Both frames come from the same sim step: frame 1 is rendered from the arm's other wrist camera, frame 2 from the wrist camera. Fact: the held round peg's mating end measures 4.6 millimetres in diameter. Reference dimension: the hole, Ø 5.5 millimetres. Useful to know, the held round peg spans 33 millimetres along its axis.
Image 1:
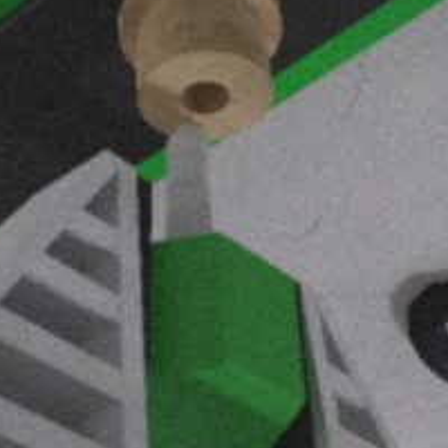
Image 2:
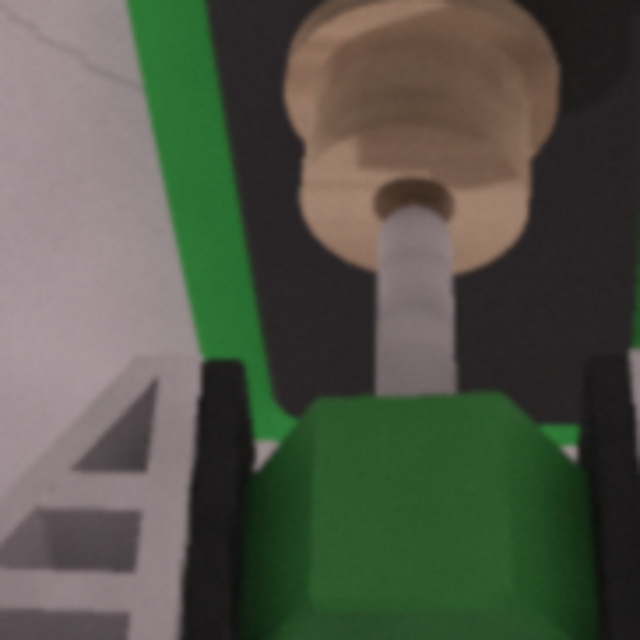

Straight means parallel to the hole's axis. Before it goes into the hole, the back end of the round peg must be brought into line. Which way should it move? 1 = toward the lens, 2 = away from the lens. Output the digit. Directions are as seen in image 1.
2

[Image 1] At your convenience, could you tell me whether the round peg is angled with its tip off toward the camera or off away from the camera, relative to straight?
Away

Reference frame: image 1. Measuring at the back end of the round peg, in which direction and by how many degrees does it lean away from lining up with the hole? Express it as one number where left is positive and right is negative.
+1.9°

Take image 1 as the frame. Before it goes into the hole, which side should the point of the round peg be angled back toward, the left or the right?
It should be angled back toward the left.

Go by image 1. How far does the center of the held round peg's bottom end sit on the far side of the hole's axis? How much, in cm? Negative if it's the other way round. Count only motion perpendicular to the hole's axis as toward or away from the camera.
+0.15

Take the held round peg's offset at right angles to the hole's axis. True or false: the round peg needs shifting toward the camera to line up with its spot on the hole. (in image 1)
True

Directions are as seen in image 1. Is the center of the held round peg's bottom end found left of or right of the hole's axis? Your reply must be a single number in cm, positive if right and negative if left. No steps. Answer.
-0.21

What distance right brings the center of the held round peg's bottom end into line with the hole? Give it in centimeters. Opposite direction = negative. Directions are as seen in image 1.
+0.21

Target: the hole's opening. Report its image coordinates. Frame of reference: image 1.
(205, 98)

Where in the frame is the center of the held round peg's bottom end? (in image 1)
(188, 131)

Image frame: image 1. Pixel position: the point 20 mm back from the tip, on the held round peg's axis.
(190, 292)

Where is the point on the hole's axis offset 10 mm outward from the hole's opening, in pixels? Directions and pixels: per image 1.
(211, 172)

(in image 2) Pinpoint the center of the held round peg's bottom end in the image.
(414, 215)

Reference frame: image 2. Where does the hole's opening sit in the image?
(414, 205)

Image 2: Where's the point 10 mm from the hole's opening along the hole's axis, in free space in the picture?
(405, 325)

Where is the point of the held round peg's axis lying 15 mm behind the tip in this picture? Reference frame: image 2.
(416, 410)

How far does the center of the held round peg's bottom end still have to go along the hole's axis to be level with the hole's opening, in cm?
0.32 cm

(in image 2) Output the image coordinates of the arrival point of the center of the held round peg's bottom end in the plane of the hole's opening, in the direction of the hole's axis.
(416, 178)

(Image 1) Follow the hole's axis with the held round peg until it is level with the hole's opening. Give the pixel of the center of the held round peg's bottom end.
(186, 108)
